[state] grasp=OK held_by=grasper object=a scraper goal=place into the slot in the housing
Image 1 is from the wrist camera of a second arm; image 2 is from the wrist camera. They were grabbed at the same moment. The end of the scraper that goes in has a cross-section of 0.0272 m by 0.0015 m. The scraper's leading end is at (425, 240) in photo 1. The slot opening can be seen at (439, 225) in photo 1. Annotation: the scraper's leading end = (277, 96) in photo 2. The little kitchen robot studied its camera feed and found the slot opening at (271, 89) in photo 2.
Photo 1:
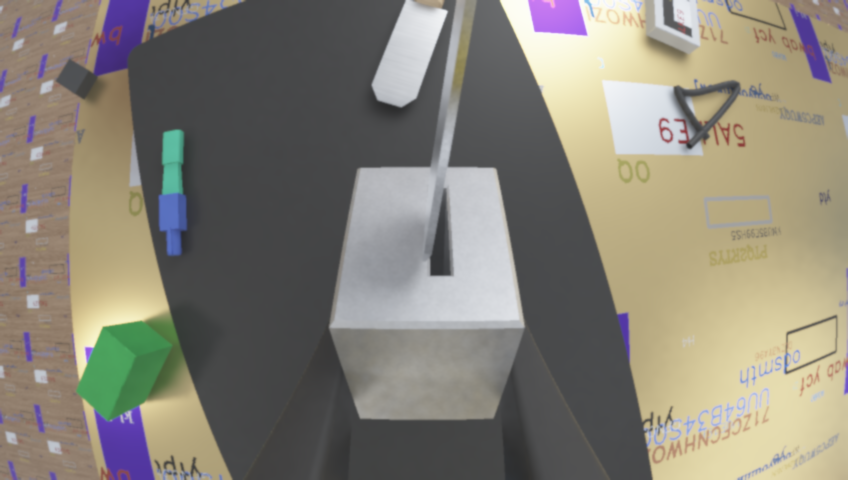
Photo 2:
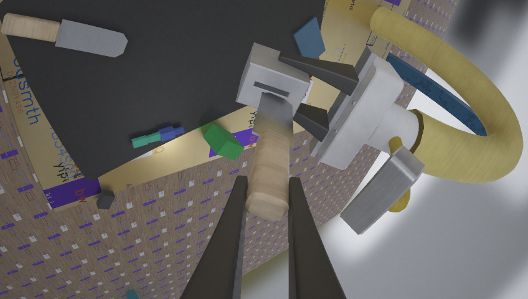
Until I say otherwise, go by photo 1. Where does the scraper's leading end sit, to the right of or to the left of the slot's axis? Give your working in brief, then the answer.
Leading end at (425, 240), slot at (439, 225)
Gap along the axis ≈ 1.6 mm
Pushed straight in, it lands at (425, 245)
Its miss has a component of 13.4 px left
Scale that way ≈ 4.26 px/mm
Offset = 13.4 / 4.26 = 3.1 mm
Answer: left

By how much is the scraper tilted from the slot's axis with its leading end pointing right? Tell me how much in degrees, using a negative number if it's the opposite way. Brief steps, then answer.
Leading end at (425, 240)
30 mm back along its center line: (445, 119)
If it were straight, that would be at (425, 124)
The difference has a component of 20.3 px right
At about 5.4 px/mm, that's 20.3 / 5.4 = 3.8 mm
Its rear end leans asin(3.8 / 30) = 7° that way, so its leading end points left
Answer: -7

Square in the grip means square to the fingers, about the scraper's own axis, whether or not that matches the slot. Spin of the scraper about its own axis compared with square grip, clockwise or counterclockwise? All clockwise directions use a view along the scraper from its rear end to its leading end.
clockwise

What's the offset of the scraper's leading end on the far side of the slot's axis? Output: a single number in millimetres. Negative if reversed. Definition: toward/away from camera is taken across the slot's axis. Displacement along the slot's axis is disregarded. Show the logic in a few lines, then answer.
Photo 1: leading end at (425, 240), slot at (439, 225)
Photo 2: leading end at (277, 96), slot at (271, 89)
Let g be the gap along the axis, d the offset away from photo 1's camera, and s the offset to the right in photo 1
s ≈ -3.1 mm
In photo 1 it looks -3.4 mm out along the axis: 0.72 g + 0.69 d + 0.01 s = -3.4
In photo 2 it looks 5.0 mm across the axis (right is positive): -0.93 d + 0.35 s = 5.0
Solving: g = 1.6 mm, d = -6.5 mm
Answer: -6.5

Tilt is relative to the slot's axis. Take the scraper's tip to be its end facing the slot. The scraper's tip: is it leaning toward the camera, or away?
toward

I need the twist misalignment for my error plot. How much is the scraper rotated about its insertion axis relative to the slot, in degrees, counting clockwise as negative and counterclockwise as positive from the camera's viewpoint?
-3°

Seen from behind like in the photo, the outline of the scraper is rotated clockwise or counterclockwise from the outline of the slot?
clockwise
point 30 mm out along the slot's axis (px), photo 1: (441, 115)
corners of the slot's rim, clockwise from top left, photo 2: (255, 81), (289, 93), (287, 97), (253, 86)
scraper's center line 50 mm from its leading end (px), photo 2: (274, 122)
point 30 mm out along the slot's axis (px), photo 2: (271, 108)
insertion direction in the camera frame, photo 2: [0.03, -0.66, 0.75]
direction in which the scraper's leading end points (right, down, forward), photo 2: [0.08, -0.53, 0.84]
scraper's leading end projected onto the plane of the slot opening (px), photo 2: (277, 95)

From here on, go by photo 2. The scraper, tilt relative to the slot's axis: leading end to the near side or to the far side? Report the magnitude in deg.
far side, 9°
